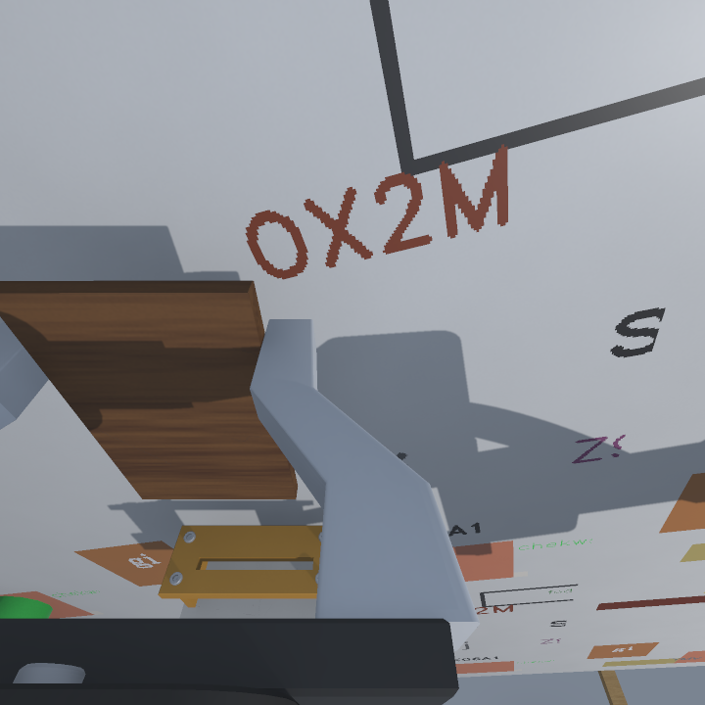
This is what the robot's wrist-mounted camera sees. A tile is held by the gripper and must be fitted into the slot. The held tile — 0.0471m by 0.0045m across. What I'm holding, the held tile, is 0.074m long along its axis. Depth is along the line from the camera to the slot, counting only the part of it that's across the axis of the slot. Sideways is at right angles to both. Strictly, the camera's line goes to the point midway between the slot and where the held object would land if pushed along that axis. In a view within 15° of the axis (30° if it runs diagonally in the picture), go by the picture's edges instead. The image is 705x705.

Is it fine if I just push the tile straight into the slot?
Yes. It's lined up and straight, so guide it straight in.
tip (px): (221, 492)
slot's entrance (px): (255, 563)
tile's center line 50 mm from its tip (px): (166, 380)
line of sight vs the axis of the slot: 24°
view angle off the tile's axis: 34°
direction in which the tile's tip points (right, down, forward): [0.00, 0.74, 0.67]
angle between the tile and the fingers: 91°
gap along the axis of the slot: 57.0 mm
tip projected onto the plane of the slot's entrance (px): (255, 563)
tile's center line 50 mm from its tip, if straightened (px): (167, 379)
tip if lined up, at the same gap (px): (221, 493)
